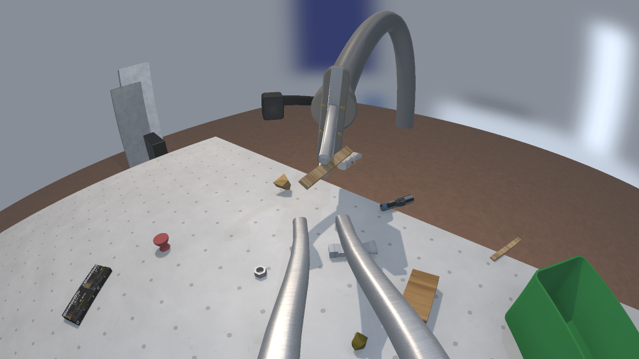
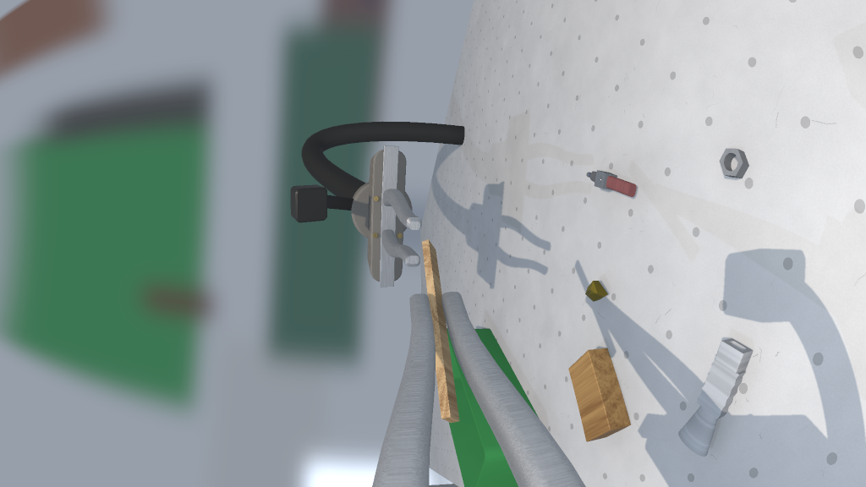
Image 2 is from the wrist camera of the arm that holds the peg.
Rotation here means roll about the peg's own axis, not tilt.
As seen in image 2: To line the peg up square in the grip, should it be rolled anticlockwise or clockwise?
Clockwise

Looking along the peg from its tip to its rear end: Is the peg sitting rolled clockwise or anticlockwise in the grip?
Clockwise
